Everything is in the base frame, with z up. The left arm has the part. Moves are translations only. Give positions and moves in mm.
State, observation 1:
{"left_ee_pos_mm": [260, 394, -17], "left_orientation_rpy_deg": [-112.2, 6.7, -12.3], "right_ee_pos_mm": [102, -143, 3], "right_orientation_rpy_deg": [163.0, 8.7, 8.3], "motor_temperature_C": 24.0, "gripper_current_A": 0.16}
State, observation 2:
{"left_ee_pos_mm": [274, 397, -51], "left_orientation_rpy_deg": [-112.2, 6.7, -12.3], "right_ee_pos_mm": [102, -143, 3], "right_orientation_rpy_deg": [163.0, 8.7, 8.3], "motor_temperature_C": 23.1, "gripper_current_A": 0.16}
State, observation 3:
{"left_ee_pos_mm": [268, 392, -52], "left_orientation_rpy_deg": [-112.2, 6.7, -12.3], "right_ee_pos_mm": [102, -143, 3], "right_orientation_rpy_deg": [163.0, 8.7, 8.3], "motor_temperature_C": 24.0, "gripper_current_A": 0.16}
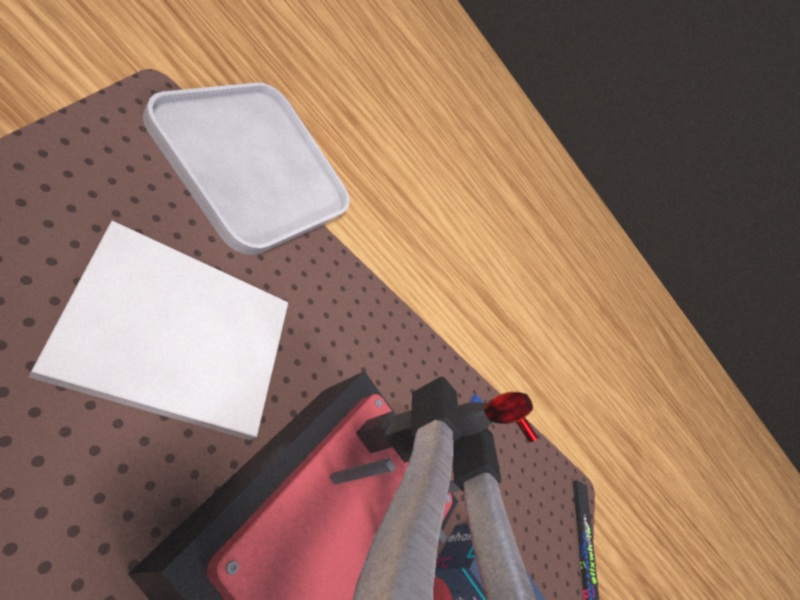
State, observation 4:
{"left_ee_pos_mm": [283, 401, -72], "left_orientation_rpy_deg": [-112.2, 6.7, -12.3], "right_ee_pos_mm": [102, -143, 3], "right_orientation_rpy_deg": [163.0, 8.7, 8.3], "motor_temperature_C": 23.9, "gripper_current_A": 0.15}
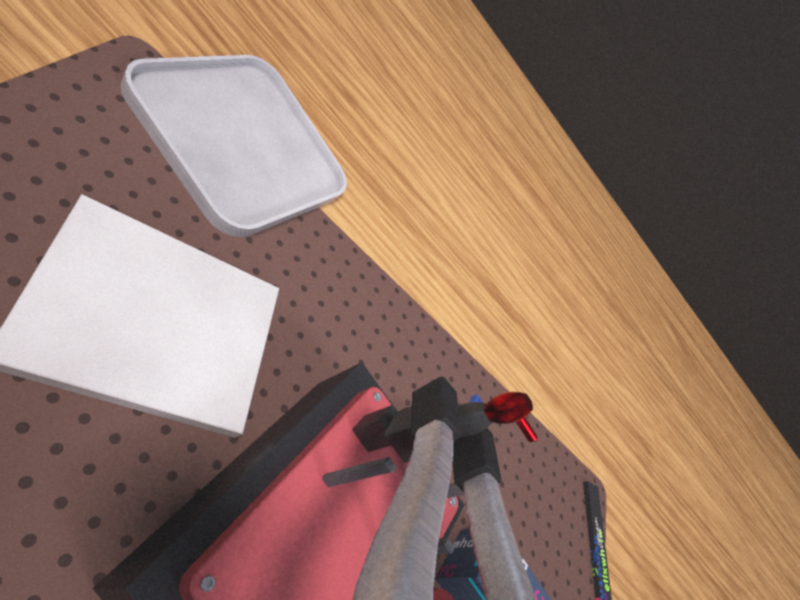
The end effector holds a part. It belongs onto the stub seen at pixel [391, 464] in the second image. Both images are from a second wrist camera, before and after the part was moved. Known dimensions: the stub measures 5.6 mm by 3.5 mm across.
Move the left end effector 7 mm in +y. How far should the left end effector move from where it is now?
[0, 7, 0]

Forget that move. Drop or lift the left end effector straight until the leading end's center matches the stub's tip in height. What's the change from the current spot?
[0, 0, -5]
